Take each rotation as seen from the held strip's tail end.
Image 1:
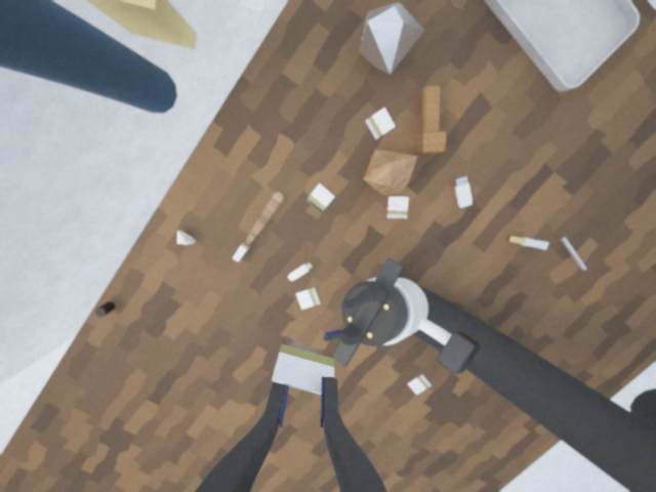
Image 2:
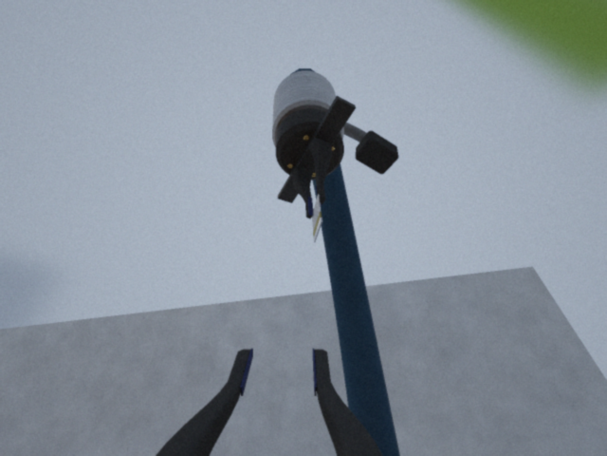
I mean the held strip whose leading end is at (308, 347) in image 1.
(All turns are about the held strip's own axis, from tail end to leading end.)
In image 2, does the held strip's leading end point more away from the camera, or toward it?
toward
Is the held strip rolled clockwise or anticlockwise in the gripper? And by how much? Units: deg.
clockwise, 18°
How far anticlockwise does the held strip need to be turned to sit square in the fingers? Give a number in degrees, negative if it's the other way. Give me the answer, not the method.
18
